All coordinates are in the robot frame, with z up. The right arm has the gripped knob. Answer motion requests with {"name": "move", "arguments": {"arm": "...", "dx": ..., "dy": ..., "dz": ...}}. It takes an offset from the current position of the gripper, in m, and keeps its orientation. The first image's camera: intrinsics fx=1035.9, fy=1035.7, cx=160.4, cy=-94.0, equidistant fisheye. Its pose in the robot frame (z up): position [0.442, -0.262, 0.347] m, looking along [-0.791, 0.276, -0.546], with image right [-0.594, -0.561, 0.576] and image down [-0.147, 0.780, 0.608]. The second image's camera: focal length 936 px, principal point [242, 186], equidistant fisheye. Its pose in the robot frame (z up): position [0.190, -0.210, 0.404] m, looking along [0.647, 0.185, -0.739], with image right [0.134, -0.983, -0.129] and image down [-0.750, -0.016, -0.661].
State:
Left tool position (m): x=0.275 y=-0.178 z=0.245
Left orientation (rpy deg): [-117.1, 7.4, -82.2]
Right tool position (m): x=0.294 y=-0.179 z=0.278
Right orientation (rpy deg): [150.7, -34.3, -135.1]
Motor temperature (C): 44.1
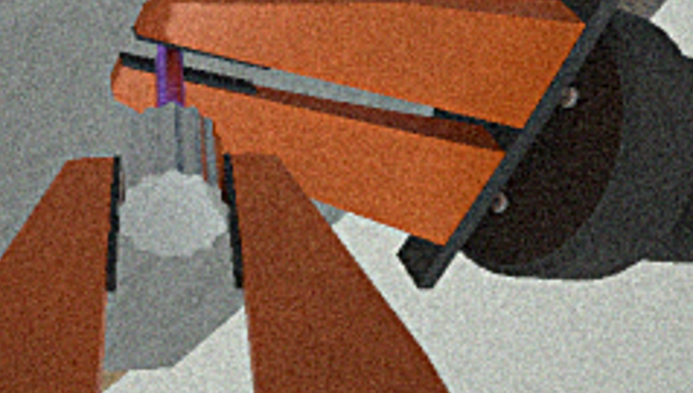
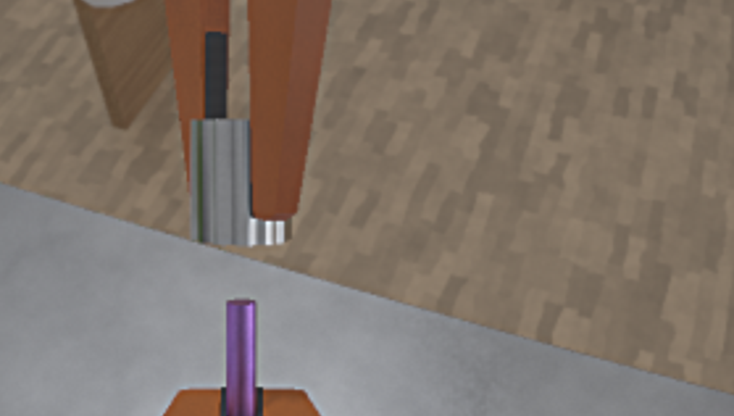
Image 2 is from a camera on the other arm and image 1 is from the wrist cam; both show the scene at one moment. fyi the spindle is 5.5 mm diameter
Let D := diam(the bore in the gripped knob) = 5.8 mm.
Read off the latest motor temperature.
44.1 C
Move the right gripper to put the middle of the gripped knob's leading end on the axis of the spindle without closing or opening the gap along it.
{"name": "move", "arguments": {"arm": "right", "dx": 0.000, "dy": 0.000, "dz": 0.000}}
